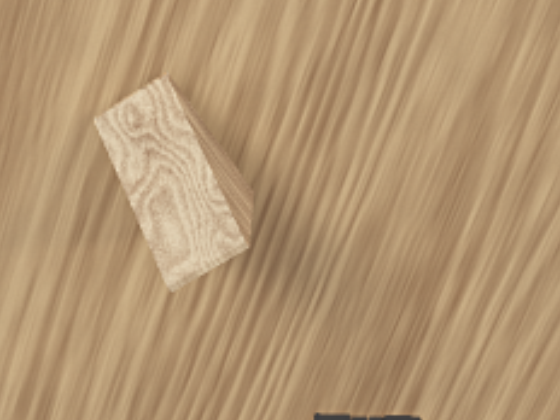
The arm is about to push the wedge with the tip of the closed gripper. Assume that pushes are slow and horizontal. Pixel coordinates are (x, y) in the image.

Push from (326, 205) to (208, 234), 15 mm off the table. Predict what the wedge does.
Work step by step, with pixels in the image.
In the image, it goes mostly left.
The center of mass is at (184, 189).
The push's line passes below the center of mass.
Pushing left, below the center of mass, turns it clockwise.
Answer: It slides, and turns clockwise by about 40° (seen from above).
